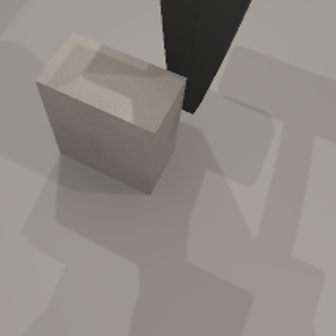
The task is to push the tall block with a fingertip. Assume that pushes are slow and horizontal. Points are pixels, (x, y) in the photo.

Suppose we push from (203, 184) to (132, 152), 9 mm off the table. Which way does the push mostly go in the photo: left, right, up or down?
left

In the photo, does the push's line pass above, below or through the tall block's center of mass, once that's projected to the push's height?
Through it

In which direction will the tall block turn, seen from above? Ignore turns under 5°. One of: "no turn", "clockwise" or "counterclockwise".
no turn
